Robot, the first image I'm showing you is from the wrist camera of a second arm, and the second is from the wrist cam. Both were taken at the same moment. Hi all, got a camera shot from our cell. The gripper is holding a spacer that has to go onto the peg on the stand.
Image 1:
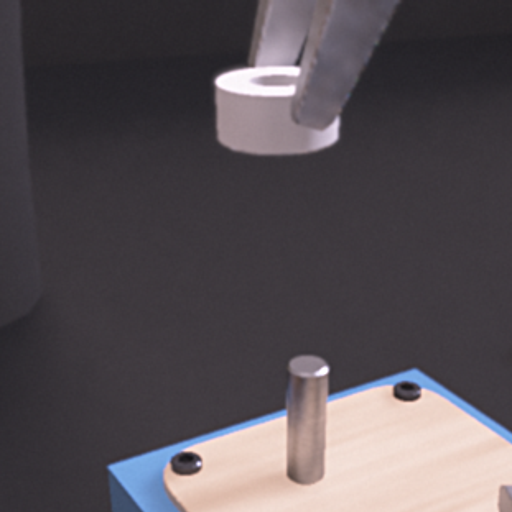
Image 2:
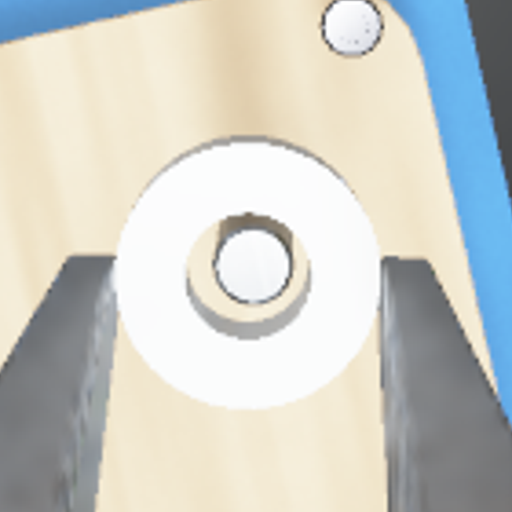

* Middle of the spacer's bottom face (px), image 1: [277, 137]
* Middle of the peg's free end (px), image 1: [307, 364]
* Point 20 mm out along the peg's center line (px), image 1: [310, 247]
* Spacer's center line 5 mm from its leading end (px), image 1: [277, 101]
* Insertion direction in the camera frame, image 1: [0.01, 0.86, 0.51]
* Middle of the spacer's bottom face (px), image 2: [247, 260]
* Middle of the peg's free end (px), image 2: [253, 266]
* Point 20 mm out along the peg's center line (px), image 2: [251, 301]
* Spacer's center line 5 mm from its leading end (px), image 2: [248, 270]
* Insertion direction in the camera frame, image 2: [0.01, -0.04, 1.00]
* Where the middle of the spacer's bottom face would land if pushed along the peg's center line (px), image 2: [252, 202]
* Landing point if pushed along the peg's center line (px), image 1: [277, 369]
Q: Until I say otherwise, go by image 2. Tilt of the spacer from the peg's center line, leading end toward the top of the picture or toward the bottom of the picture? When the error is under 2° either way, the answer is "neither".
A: neither
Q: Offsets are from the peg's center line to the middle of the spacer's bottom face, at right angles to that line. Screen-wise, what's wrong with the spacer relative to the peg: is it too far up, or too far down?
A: It's too far up on the screen.
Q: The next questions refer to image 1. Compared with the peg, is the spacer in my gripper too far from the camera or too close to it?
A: It's too close to the camera.
